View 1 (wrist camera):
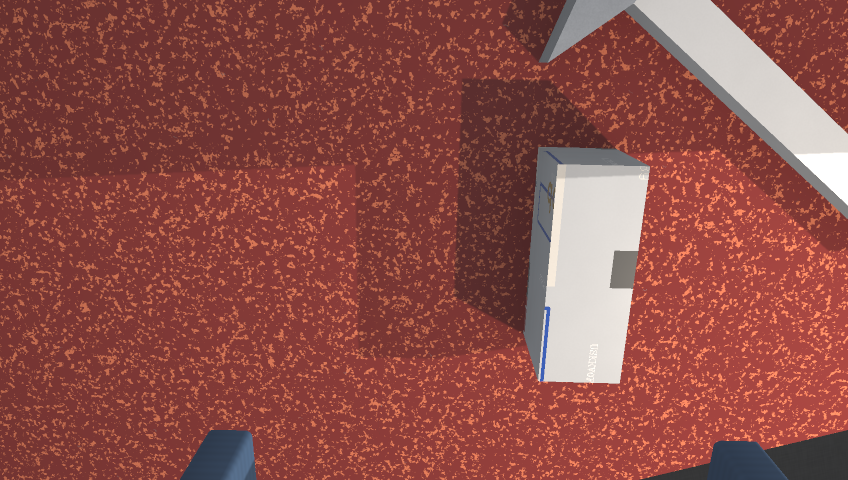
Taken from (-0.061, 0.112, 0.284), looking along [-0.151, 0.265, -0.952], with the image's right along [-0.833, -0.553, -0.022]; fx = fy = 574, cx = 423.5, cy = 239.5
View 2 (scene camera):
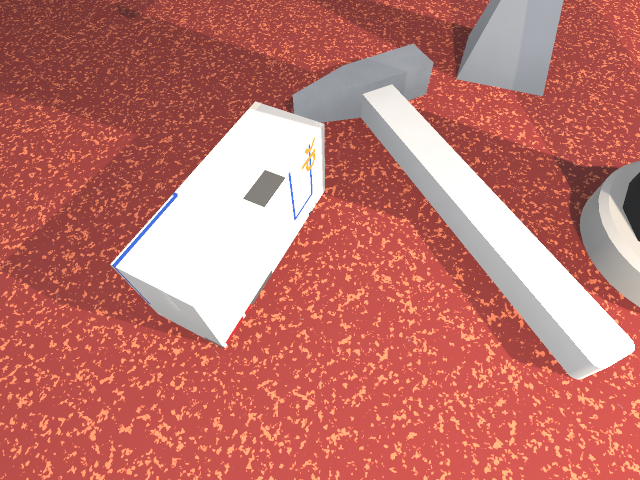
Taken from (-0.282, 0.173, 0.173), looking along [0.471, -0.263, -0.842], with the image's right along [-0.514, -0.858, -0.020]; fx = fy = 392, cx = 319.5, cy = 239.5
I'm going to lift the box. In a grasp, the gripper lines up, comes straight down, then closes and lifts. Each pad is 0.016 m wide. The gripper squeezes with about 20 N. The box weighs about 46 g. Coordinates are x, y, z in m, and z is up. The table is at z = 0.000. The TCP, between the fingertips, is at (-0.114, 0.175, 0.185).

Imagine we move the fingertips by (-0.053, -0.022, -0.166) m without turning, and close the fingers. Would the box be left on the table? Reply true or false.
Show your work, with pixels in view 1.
Open fingertips: (476, 255) and (668, 258)
Their height above the table: 0.019 m
Way in: clear.
The fingers overlap it by 0.029 m from their tips.
Width at the pads: 0.037 m
Once gripped, the pads press on it head-on.
Weight: about 46 g
Center of mass: (577, 261), 0.001 m horizontally from the middle of where it's gripped
The pads can hold that.
Answer: false
